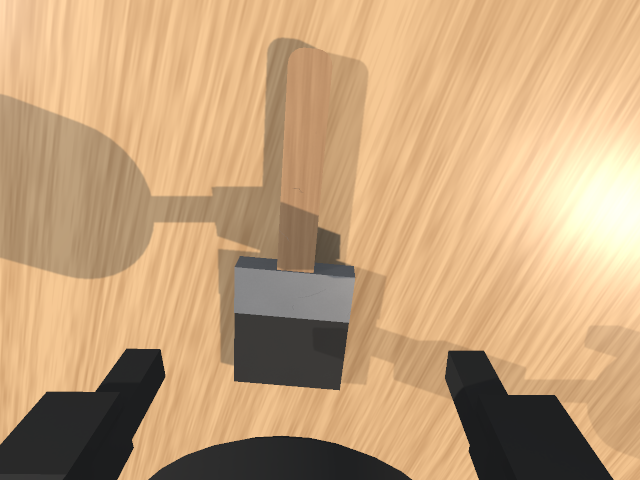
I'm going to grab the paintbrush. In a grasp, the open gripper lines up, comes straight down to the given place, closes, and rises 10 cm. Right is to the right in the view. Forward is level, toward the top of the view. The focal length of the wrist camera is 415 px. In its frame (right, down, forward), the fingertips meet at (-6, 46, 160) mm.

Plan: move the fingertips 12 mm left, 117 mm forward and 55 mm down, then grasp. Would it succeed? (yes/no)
no

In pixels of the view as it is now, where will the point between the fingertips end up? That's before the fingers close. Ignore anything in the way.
(276, 31)
